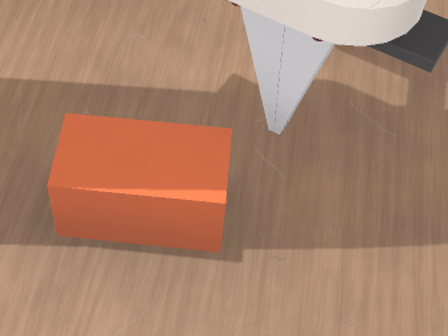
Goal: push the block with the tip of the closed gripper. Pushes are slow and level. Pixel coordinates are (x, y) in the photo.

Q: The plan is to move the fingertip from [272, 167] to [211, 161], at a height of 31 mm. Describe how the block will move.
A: It slides along with almost no turn.
